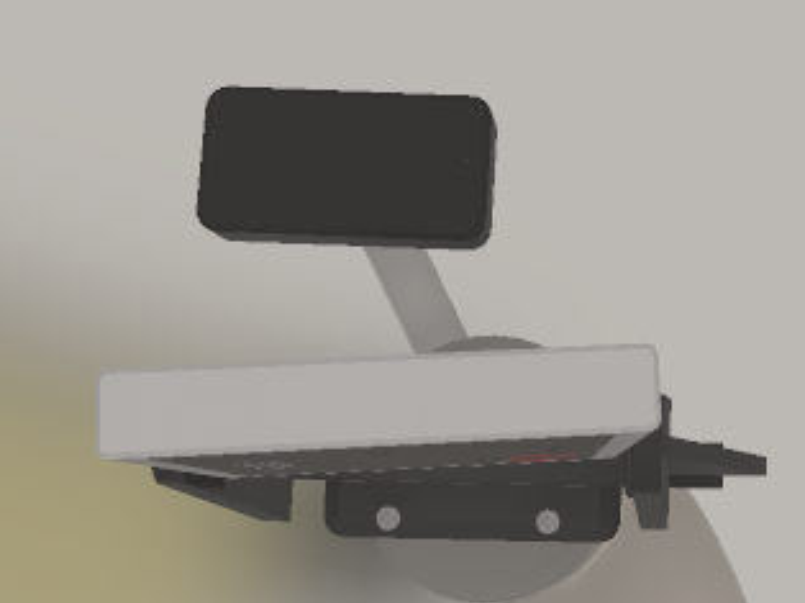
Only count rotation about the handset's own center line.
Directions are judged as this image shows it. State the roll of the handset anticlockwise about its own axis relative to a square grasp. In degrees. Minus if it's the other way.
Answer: 4
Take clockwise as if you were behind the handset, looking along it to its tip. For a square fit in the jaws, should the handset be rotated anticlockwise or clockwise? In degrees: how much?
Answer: 4 degrees anticlockwise
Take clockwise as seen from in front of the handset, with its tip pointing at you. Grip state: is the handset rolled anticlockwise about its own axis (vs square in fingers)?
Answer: yes
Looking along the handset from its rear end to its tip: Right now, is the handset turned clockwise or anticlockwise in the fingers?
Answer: clockwise
